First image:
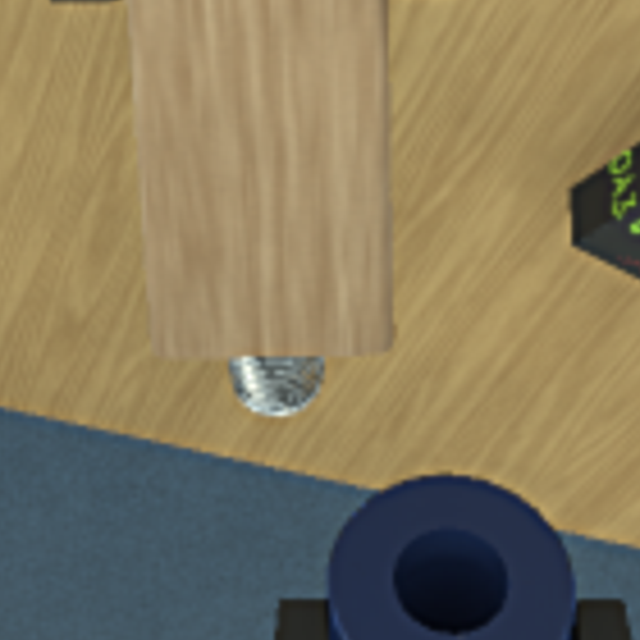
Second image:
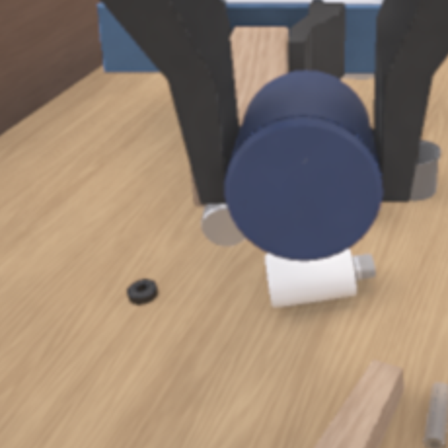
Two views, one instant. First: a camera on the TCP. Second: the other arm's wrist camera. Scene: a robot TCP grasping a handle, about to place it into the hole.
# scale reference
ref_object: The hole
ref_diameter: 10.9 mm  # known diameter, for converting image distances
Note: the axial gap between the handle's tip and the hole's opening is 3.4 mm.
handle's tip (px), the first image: (277, 374)
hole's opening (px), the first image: (450, 580)
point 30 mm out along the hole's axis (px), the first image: (462, 388)
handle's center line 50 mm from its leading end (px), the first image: (264, 70)
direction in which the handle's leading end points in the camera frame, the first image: [0.01, 0.66, 0.75]
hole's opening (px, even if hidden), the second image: (306, 133)
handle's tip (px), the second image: (224, 228)
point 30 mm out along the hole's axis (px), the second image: (308, 85)
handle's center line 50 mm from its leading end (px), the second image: (249, 114)
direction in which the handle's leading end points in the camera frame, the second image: [-0.03, 0.54, -0.84]
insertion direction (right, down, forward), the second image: [-0.02, 0.42, -0.91]
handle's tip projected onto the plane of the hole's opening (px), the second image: (222, 236)
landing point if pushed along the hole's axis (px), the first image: (278, 393)

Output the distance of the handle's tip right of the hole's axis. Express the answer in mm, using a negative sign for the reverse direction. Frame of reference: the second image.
-12.2

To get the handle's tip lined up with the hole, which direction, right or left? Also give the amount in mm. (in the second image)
right, 12.2 mm

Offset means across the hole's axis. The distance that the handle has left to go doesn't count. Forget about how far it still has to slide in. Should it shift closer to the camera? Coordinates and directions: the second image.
Yes

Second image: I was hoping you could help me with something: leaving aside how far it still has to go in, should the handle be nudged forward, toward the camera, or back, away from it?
forward

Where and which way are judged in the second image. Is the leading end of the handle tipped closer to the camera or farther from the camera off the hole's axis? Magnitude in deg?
farther, 8°

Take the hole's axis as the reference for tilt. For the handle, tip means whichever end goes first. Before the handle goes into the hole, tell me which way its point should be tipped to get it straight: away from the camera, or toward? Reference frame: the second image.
Toward
